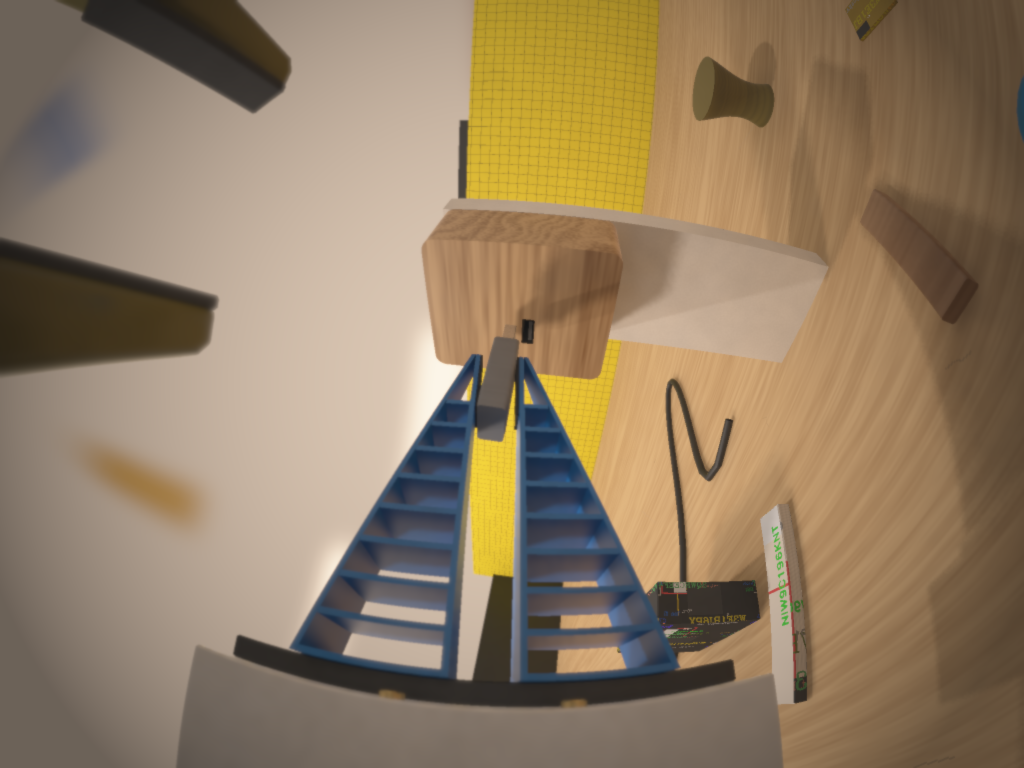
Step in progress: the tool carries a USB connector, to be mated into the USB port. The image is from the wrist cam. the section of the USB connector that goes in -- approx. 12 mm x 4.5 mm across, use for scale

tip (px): (510, 336)
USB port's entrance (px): (527, 331)
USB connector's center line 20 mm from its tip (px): (502, 369)
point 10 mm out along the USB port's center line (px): (525, 347)
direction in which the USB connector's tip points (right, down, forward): [0.13, -0.71, 0.69]
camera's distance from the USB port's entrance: 16.6 cm
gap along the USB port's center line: 4 mm
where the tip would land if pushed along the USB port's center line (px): (511, 329)
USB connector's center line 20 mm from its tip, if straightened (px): (502, 369)
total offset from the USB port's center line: 7 mm
